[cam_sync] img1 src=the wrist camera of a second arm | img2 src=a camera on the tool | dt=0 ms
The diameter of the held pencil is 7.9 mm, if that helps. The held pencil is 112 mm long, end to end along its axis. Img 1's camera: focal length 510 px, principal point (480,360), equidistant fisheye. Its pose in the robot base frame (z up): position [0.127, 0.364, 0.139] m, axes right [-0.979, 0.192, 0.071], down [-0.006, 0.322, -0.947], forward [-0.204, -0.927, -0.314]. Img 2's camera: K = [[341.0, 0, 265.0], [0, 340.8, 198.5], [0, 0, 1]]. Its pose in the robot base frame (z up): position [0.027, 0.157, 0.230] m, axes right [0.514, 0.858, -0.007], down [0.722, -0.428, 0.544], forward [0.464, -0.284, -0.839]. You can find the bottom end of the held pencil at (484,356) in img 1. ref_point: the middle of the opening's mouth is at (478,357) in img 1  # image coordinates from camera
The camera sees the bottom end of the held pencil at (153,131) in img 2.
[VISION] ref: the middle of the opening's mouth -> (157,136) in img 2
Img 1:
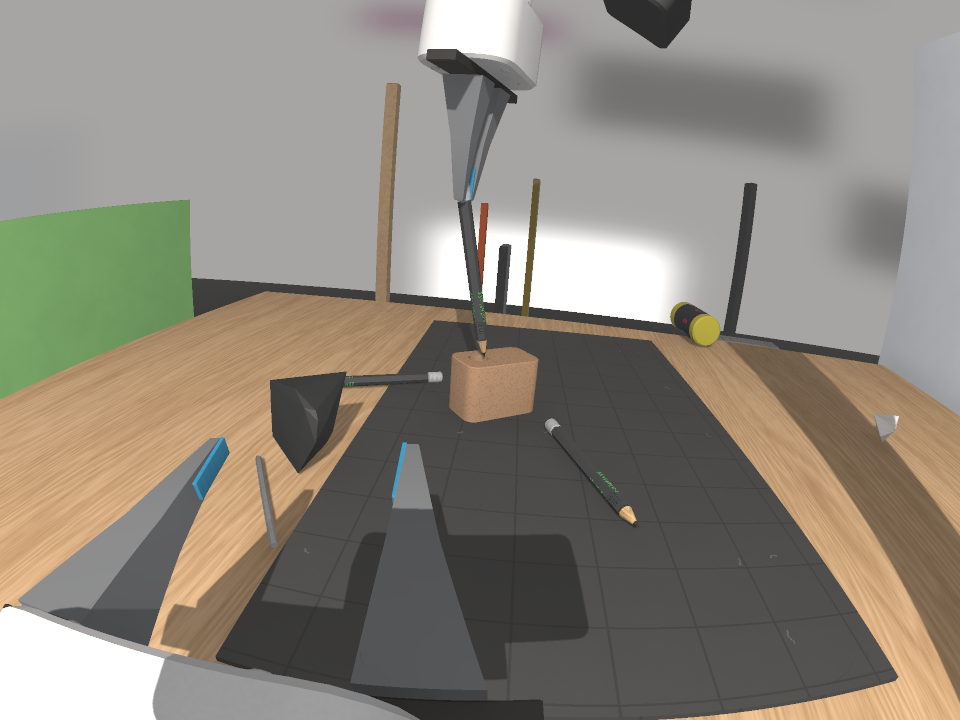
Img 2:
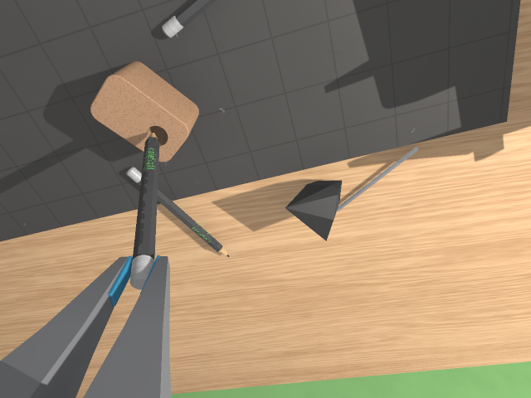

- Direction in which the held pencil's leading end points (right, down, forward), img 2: [-0.21, -0.63, 0.75]
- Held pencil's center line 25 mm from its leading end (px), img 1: (479,320)
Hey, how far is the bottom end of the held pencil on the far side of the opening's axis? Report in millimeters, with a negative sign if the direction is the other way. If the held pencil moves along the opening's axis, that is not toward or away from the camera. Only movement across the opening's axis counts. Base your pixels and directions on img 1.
0
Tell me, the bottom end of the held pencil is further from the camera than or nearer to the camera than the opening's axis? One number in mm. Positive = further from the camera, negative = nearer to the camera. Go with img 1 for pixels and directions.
0
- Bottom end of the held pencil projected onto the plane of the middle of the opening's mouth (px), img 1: (484,358)
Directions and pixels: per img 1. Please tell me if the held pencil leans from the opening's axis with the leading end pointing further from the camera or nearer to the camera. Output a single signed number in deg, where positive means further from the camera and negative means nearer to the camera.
10
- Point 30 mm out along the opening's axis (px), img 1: (481,312)
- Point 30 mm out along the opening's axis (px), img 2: (141,158)
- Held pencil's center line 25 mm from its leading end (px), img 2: (151,153)
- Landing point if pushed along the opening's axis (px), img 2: (153,131)
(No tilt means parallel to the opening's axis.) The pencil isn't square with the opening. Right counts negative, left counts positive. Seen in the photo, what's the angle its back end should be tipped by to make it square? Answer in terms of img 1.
-10°
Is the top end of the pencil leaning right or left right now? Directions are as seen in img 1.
Left
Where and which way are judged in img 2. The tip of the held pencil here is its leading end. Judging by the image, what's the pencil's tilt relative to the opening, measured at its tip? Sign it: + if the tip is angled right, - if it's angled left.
-13°
